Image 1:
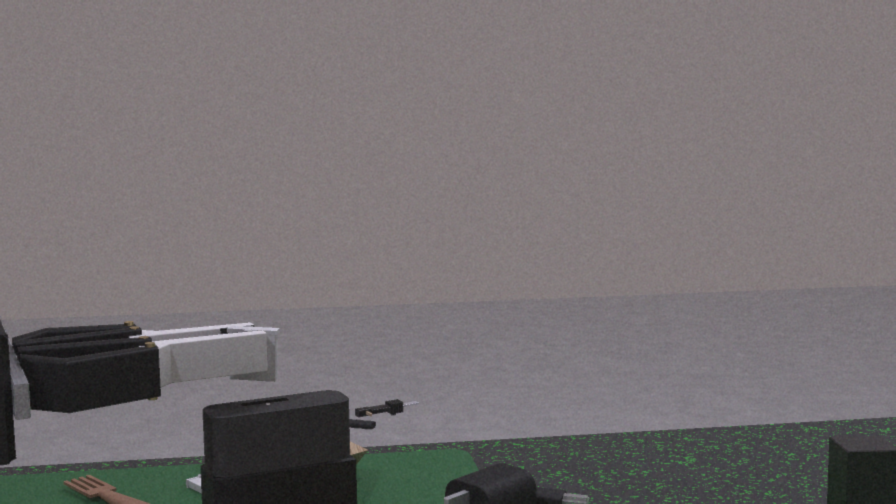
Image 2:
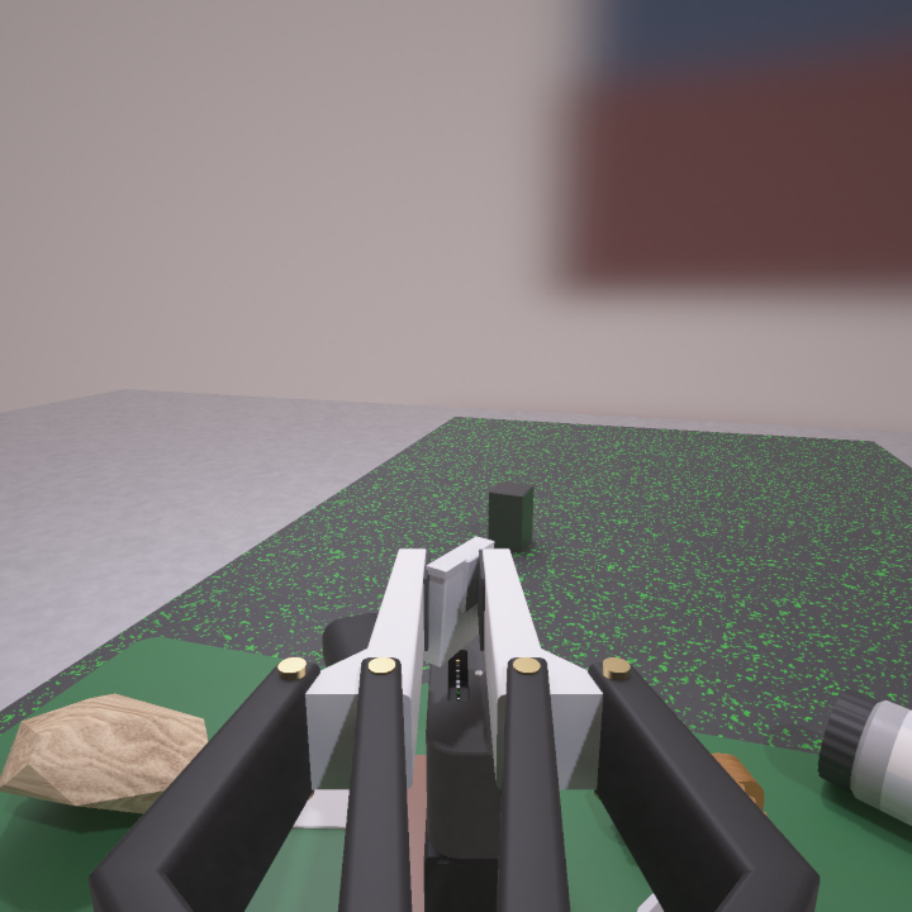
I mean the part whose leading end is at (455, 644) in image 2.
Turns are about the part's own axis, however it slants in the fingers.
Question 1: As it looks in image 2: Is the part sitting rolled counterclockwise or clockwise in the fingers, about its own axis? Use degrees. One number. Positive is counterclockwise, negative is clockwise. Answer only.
-31
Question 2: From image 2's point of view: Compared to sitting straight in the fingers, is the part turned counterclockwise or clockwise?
Clockwise
